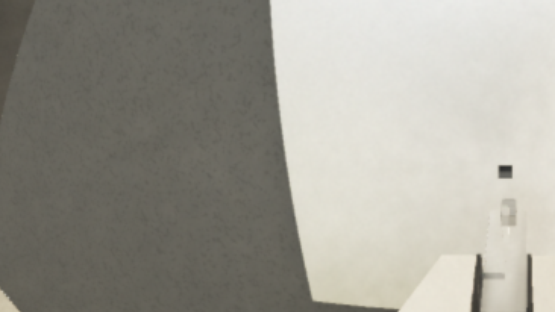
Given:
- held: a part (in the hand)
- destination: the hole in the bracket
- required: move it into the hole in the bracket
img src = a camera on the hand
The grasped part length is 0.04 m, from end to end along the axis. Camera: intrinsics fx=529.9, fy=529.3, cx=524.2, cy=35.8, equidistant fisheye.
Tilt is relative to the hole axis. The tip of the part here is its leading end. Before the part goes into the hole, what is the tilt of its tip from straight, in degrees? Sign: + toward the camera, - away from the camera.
+8°

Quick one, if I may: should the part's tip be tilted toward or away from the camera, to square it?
Away

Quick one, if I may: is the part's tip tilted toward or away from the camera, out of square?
Toward

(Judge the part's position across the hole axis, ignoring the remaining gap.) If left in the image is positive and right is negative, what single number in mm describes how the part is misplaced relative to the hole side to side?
-1.4 mm
